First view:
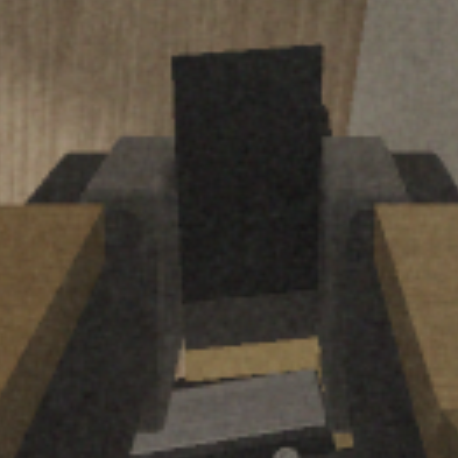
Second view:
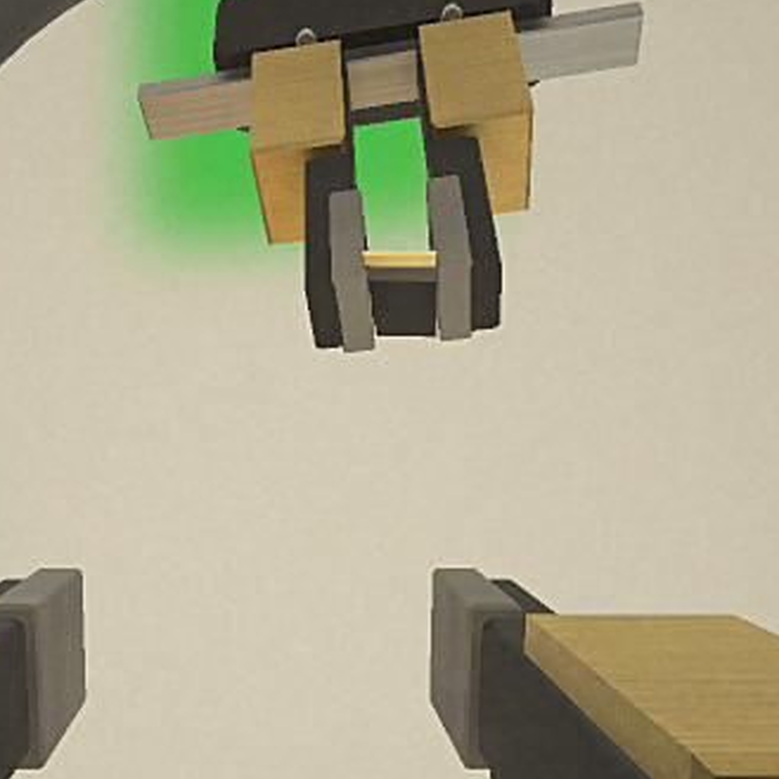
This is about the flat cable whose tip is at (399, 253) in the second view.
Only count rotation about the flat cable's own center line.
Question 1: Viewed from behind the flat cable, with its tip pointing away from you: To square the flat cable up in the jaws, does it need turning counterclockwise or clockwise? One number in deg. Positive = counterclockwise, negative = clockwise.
-9

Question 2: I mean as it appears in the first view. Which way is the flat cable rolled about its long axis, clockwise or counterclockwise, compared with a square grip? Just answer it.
counterclockwise
